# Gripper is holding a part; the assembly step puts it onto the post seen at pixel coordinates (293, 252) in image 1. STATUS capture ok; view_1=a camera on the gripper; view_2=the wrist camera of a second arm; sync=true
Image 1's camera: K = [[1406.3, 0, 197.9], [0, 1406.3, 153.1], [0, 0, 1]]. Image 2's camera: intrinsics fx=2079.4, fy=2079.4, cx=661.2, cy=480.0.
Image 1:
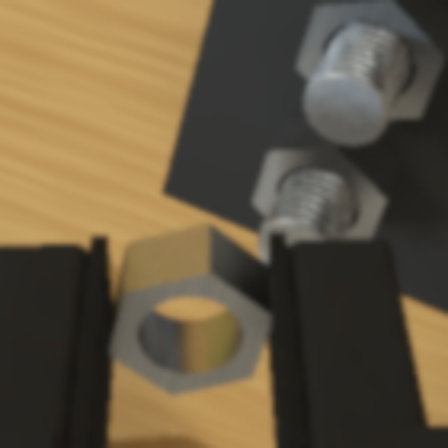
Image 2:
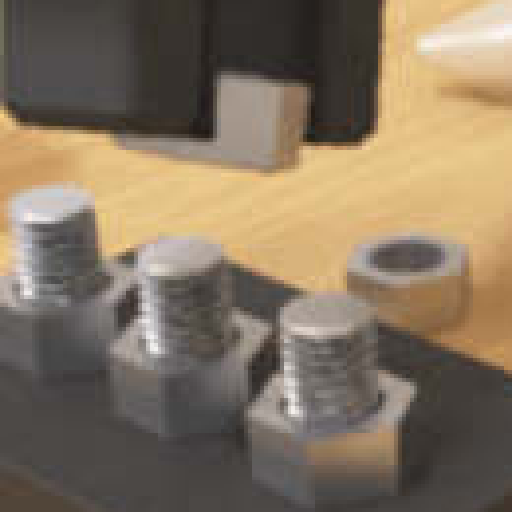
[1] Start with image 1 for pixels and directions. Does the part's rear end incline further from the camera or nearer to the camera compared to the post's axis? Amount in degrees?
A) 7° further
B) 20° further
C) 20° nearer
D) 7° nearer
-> D
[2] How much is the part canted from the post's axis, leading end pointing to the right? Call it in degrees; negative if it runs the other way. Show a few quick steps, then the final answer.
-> Leading end at (190, 283)
10 mm back along its center line: (190, 363)
If it were straight, that would be at (147, 358)
The difference has a component of 40.0 px to the right
At about 12.01 px/mm, that's 40.0 / 12.01 = 3.3 mm
Its rear end leans asin(3.3 / 10) = 19° that way, so its leading end points to the left
Final answer: -19
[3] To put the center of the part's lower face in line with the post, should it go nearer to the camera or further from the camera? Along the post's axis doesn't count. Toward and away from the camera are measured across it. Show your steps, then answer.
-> Image 1: leading end at (190, 283), post at (293, 252)
Image 2: leading end at (207, 159), post at (325, 310)
Let g be the gap along the axis, d the offset away from image 1's camera, and s the offset to the right in image 1
s ≈ -7.2 mm
In image 1 it looks 6.5 mm out along the axis: 0.68 g + 0.73 d + 0.03 s = 6.5
In image 2 it looks 12.5 mm out along the axis: 0.9 g - 0.35 d + 0.24 s = 12.5
Solving: g = 14.2 mm, d = -4.1 mm
Final answer: further
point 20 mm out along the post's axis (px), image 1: (224, 392)
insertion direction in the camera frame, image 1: [0.35, -0.56, 0.75]
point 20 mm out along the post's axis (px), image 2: (306, 79)
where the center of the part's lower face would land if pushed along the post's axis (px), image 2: (225, 321)
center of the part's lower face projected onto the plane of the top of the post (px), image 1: (242, 190)
